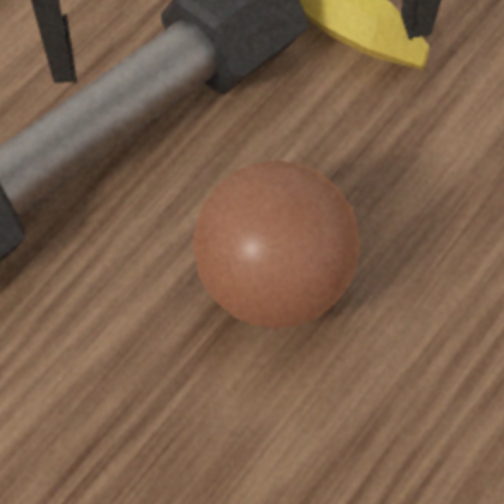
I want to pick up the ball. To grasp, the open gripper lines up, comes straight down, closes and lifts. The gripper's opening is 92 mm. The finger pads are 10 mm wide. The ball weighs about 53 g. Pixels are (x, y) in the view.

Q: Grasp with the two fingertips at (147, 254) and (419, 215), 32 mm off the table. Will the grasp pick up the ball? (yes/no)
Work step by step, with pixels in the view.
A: Way in: clear.
The fingers overlap it by 23 mm from their tips.
Width at the pads: 53 mm
Once gripped, the pads press on it about 10° from head-on.
Weight: about 53 g
Center of mass: (276, 244), 1 mm horizontally from the middle of where it's gripped
The pads can hold that.
Answer: yes
